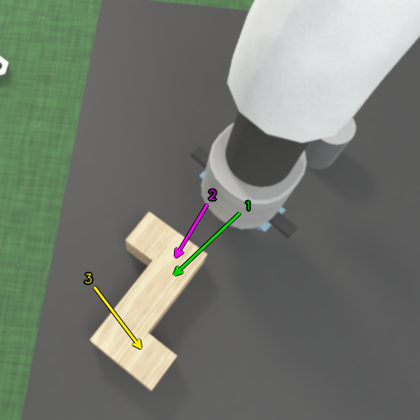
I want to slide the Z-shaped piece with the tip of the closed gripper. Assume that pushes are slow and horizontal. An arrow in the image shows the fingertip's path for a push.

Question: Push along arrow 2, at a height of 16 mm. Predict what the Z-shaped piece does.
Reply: It slides along with almost no turn.
